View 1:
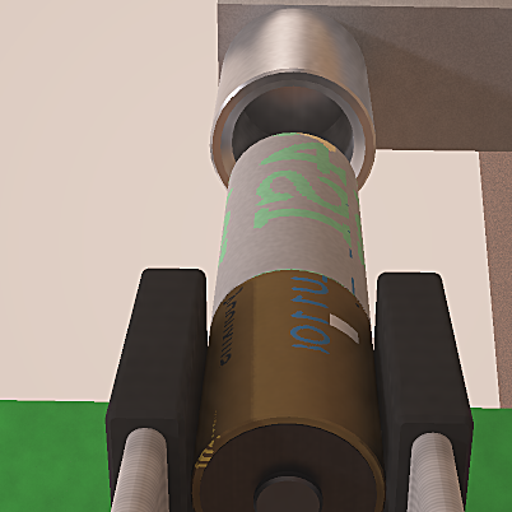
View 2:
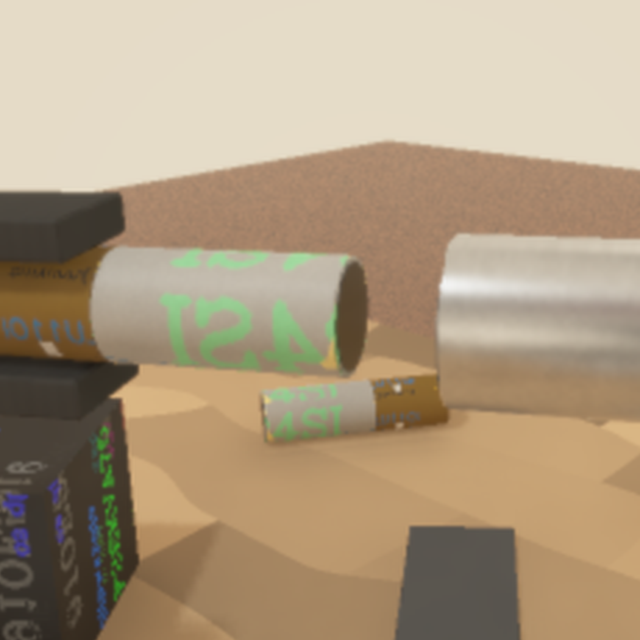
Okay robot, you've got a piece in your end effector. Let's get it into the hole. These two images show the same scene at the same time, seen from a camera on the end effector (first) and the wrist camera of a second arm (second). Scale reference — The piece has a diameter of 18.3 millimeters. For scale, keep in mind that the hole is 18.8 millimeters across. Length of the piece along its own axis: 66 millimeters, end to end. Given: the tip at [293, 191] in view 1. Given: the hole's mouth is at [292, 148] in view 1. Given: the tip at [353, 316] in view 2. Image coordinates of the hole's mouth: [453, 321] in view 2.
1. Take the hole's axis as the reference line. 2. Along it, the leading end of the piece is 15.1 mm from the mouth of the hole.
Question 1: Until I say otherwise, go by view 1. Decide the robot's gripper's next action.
It's lined up and straight, so slide it straight in.
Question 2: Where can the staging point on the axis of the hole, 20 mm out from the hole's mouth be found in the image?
[291, 206]
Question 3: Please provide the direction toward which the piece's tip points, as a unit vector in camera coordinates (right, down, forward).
[0.01, -0.47, 0.88]
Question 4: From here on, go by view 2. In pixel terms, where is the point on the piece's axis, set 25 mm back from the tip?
[198, 308]
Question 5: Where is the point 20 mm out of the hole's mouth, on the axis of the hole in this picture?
[321, 314]
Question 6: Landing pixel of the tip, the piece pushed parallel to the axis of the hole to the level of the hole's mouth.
[453, 322]
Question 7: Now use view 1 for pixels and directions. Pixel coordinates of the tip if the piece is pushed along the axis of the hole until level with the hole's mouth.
[293, 148]
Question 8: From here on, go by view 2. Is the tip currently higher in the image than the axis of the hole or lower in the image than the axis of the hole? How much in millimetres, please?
0 mm
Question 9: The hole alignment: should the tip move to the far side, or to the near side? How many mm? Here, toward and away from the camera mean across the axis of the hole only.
0 mm
